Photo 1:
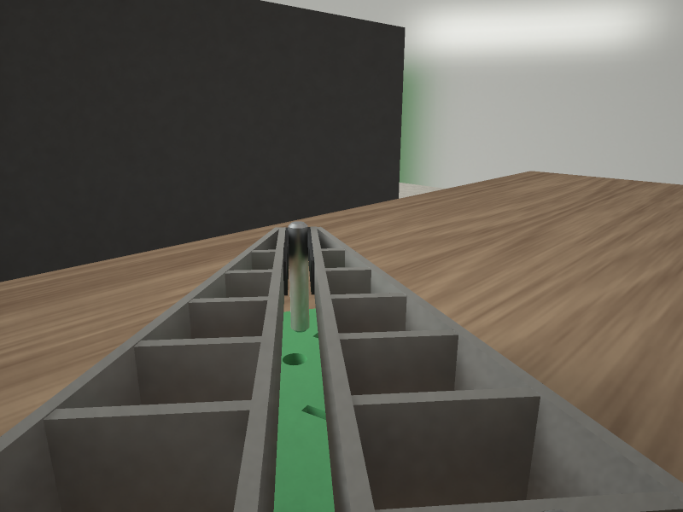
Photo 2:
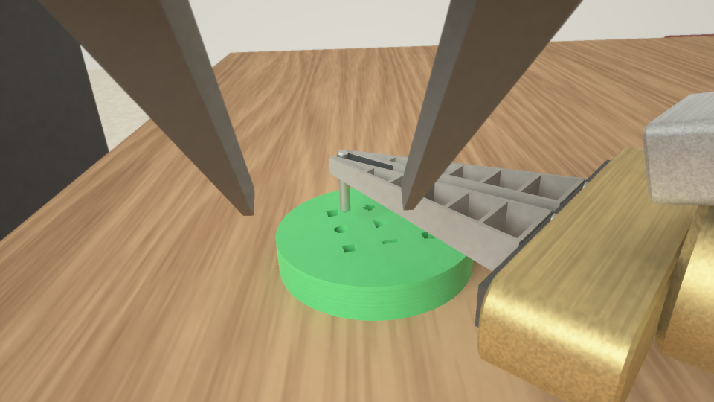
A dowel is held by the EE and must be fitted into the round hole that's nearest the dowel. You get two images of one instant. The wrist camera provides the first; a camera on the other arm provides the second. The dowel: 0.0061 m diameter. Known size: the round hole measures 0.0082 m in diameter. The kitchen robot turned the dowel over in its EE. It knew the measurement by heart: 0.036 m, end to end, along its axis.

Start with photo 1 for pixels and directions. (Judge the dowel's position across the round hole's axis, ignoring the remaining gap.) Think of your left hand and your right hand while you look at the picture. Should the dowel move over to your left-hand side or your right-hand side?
It should move over to the left-hand side.
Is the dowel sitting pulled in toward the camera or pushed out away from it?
Pulled in toward the camera, 2.2 mm.
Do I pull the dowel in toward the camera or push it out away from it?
Push it out away from the camera, 2.2 mm.
